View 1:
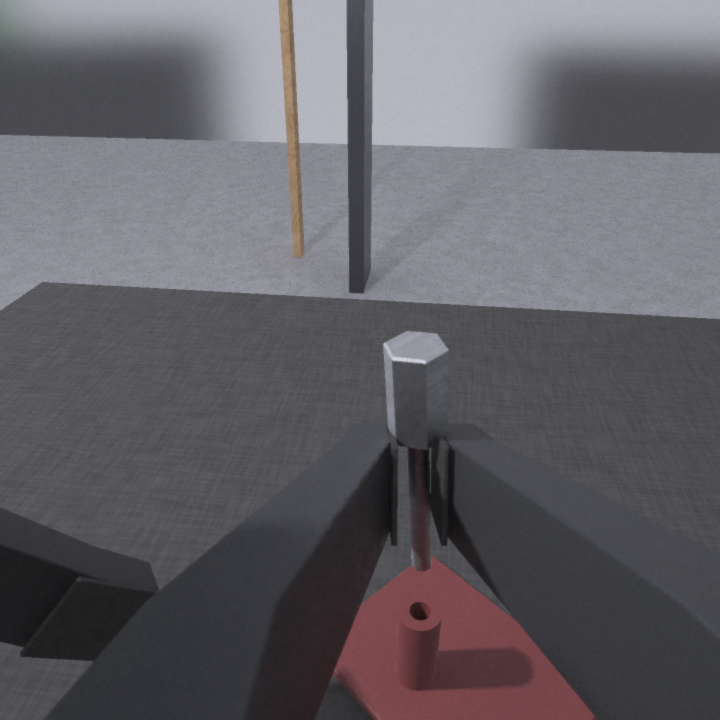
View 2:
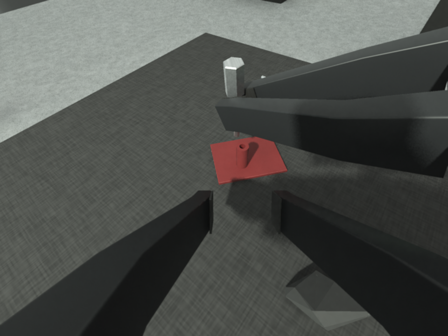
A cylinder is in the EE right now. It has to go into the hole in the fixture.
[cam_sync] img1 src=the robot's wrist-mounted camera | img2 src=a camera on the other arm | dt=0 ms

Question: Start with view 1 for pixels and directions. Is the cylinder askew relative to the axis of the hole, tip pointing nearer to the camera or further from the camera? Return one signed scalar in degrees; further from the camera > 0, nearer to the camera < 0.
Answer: 1
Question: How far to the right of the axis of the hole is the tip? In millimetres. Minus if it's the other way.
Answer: -0.5
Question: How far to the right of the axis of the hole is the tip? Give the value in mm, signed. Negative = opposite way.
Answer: -0.5
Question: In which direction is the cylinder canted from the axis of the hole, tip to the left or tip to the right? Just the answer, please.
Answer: right
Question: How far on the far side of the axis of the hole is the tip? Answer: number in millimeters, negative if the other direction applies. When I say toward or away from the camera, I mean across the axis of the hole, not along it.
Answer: 6.5
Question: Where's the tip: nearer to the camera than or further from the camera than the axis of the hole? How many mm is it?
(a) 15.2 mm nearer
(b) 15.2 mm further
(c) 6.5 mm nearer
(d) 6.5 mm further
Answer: d
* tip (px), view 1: [421, 564]
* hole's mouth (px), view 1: [419, 611]
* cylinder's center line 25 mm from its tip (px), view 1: [419, 498]
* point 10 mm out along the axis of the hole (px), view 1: [421, 587]
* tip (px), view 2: [236, 135]
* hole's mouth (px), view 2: [242, 146]
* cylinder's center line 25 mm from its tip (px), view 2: [235, 114]
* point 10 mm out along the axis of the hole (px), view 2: [242, 138]
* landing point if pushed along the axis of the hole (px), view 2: [236, 143]
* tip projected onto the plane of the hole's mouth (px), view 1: [419, 591]
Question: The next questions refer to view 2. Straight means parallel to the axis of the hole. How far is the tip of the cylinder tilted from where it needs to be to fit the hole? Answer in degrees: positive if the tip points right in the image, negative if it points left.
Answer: +2°
